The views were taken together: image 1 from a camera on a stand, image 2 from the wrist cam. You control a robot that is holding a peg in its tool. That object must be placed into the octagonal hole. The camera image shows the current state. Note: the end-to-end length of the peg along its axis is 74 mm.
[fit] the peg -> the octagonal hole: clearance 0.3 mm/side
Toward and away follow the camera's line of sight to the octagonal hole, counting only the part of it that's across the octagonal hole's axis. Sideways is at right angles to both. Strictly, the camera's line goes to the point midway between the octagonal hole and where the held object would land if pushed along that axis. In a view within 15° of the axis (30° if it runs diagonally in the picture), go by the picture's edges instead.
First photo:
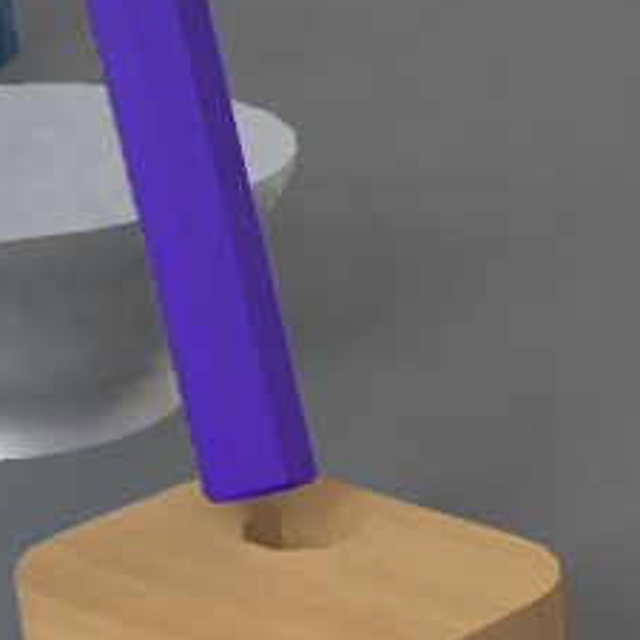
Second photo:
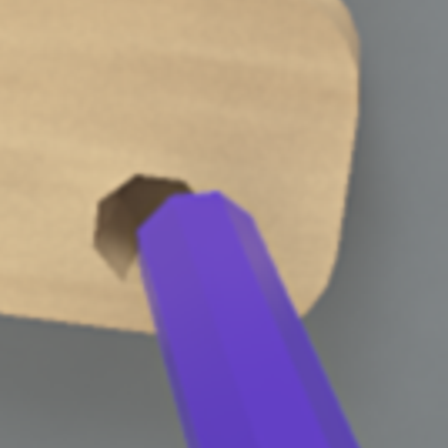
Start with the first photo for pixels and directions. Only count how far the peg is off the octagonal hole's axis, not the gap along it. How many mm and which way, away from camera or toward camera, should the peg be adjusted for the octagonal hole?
2.9 mm toward the camera.
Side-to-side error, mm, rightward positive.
-3.9 mm
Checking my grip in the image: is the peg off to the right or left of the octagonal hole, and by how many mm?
Left, 3.9 mm
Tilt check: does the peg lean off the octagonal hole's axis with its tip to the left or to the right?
Right
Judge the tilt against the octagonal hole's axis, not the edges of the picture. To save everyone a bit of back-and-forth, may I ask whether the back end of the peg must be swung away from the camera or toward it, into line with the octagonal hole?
Toward
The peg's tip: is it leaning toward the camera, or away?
toward
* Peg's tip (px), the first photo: (262, 493)
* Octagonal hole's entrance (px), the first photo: (302, 526)
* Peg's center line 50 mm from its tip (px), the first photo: (151, 26)
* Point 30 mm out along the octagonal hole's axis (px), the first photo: (278, 257)
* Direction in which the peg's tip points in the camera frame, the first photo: [0.20, 0.97, 0.16]
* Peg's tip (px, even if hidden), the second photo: (195, 240)
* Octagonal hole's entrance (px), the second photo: (153, 232)
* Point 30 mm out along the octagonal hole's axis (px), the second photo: (92, 362)
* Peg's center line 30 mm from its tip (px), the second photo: (260, 419)
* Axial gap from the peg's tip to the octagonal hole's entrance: 3.1 mm
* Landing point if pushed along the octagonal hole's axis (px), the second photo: (199, 229)
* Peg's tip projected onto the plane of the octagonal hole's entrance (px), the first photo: (264, 519)
